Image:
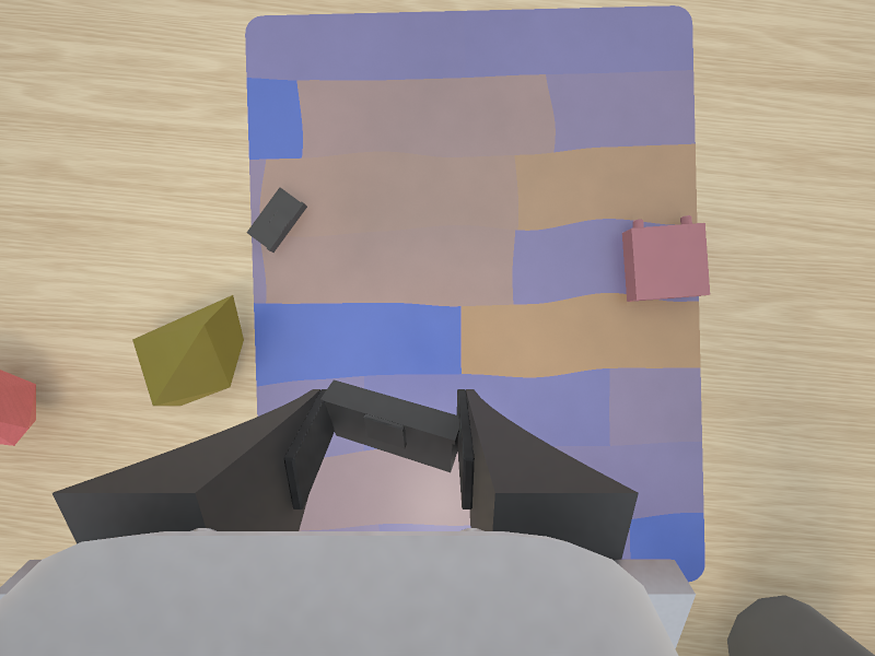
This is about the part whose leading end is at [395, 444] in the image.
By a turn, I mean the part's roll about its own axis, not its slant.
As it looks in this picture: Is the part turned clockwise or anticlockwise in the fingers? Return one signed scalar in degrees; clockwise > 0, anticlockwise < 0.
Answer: 19
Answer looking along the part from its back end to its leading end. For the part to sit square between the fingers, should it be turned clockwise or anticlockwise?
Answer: anticlockwise
